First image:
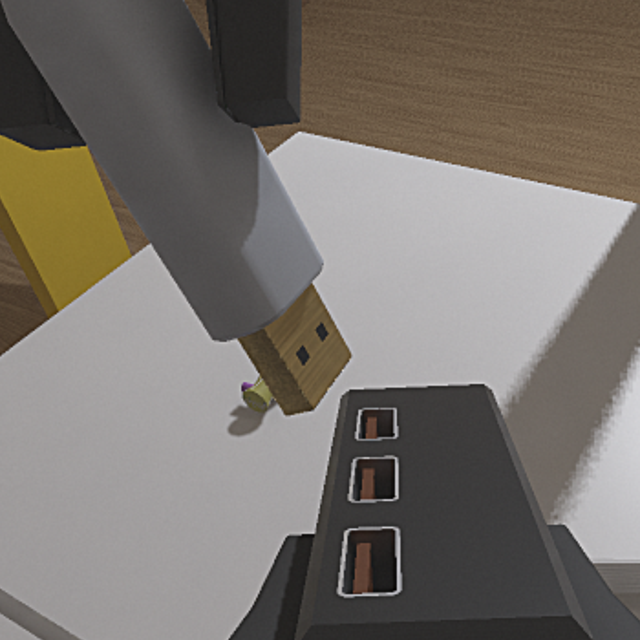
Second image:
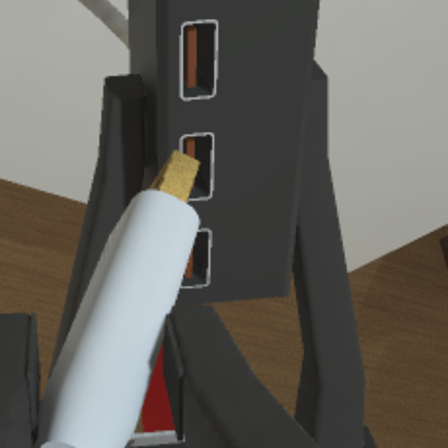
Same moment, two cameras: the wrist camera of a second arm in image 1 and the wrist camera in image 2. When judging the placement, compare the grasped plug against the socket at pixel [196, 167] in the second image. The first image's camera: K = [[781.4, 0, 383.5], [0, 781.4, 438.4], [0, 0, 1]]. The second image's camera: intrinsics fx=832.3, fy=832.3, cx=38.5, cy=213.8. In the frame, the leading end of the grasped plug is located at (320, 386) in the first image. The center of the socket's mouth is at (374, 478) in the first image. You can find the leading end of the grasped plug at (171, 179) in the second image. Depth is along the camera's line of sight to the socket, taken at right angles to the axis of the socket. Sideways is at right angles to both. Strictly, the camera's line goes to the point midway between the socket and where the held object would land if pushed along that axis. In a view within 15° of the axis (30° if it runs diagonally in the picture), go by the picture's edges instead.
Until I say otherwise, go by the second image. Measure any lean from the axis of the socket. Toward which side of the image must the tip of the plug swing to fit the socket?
Left
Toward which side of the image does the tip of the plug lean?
Right
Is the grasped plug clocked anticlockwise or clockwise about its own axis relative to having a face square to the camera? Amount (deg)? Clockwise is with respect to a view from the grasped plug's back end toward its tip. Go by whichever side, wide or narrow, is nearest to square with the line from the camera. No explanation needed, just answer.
Clockwise, 10 degrees
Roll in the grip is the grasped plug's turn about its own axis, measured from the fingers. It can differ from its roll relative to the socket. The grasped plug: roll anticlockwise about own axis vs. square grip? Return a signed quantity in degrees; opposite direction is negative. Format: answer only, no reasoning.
-23
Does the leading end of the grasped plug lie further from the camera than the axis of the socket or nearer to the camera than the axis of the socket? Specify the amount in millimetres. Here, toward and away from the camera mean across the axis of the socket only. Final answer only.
Nearer, 6 mm
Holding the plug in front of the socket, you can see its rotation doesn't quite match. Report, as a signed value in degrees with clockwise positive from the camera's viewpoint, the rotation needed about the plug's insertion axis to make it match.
-25 degrees
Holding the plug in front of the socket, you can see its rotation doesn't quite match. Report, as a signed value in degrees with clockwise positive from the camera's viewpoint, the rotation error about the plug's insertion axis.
+25 degrees
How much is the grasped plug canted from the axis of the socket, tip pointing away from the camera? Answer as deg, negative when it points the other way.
-1
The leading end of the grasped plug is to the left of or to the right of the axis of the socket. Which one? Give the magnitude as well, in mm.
Left, 4 mm
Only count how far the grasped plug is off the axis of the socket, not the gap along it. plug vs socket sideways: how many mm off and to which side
4 mm, left
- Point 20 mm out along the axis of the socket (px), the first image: (365, 315)
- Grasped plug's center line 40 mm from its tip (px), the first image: (130, 62)
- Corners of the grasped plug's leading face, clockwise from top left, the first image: (326, 363), (354, 356), (314, 411), (285, 417)
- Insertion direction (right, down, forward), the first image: [0.05, 0.93, 0.36]
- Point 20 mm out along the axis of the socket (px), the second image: (223, 235)
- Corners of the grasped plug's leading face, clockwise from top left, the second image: (174, 148), (201, 161), (168, 208), (143, 196)
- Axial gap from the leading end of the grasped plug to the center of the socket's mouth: 11 mm
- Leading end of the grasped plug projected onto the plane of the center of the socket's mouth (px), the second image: (160, 146)
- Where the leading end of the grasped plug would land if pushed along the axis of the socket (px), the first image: (326, 464)
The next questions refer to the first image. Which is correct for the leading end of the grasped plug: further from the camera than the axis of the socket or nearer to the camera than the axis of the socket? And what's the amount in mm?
Further, 5 mm
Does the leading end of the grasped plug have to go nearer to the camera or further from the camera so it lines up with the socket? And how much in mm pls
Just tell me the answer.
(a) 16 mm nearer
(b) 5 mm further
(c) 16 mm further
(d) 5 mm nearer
d
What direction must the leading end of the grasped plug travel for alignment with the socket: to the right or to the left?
Right
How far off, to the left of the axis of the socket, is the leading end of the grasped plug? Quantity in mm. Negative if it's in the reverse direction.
+6
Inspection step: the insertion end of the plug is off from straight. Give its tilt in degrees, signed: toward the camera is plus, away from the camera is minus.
-7°
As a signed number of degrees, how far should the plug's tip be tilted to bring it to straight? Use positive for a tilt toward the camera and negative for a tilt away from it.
+7°
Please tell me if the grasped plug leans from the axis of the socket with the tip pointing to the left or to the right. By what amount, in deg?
Right, 24 degrees
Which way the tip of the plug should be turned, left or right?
It should be turned to the left.
